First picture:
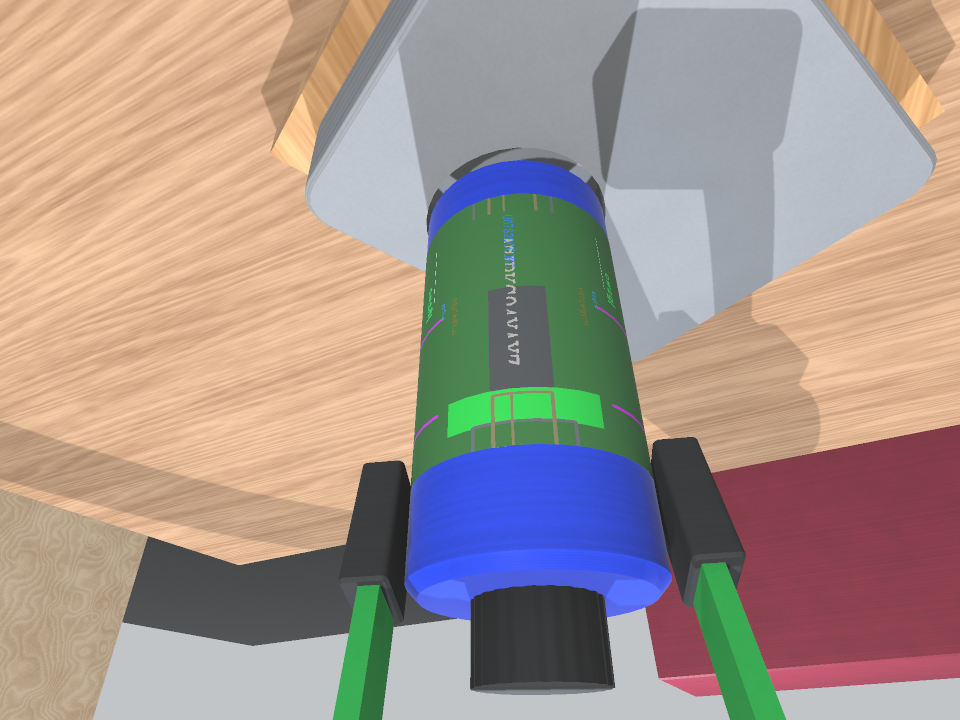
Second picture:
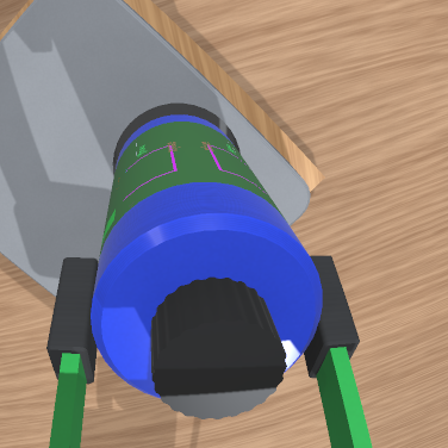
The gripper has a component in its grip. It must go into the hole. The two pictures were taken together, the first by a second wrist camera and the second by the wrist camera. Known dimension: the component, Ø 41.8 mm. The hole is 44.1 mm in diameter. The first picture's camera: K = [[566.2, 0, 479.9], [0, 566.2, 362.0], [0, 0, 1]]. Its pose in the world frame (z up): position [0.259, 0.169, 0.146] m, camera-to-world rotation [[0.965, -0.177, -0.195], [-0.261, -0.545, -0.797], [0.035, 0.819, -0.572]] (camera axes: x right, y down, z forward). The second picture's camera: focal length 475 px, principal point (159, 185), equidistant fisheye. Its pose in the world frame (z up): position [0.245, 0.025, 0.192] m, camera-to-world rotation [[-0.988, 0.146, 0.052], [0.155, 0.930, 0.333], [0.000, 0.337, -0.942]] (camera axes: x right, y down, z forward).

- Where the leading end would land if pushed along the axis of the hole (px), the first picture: (514, 220)
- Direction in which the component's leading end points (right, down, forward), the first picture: [0.00, -0.82, 0.57]
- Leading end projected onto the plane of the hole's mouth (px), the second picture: (177, 171)

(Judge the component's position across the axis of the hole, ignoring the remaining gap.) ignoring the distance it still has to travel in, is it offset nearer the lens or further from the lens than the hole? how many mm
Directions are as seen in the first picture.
nearer the lens, 1.7 mm
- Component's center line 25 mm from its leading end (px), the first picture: (520, 308)
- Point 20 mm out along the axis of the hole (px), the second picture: (179, 186)
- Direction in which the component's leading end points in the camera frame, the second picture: [-0.03, -0.33, 0.94]
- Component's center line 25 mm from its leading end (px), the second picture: (183, 202)

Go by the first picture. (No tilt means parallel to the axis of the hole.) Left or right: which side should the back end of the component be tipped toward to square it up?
Right
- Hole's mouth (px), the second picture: (177, 167)
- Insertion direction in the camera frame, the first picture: [-0.03, -0.82, 0.57]
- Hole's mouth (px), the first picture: (515, 226)
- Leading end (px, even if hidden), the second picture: (178, 174)
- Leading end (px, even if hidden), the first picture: (515, 229)
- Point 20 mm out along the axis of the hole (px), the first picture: (521, 286)

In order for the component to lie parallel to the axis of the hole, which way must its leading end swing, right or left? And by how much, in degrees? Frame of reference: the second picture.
Right, 1.8°

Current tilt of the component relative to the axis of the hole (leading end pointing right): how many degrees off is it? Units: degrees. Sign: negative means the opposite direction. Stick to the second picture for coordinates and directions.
-1.8
